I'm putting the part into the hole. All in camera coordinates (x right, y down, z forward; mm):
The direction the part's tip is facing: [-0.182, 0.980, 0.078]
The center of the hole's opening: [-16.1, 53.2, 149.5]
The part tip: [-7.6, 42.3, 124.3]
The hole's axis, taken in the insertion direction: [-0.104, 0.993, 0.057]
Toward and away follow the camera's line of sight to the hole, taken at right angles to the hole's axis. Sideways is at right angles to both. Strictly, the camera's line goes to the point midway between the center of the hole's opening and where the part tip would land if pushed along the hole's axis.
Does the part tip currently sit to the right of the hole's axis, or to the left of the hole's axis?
Right

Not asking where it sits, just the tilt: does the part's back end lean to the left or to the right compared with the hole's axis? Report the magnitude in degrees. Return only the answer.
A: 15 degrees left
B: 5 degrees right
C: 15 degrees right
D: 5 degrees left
B

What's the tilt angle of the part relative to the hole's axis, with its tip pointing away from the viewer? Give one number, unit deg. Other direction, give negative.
1

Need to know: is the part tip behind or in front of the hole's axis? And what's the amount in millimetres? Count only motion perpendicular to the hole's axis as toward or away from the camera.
24.8 mm in front
